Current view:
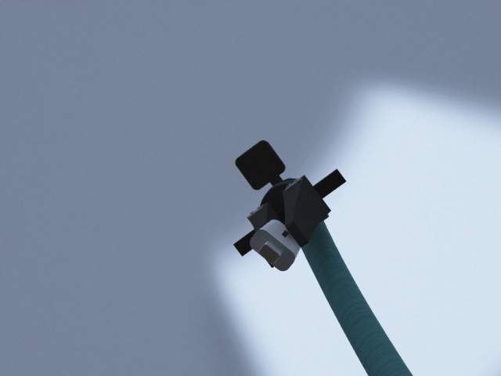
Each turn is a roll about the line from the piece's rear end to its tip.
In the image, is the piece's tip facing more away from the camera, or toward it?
toward
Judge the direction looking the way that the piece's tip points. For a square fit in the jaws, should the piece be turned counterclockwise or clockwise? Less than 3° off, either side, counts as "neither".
counterclockwise
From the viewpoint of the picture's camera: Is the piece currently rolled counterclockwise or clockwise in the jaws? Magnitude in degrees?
counterclockwise, 16°
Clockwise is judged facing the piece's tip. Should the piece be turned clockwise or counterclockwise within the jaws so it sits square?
clockwise
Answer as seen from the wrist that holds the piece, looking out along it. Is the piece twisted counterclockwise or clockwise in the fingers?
clockwise
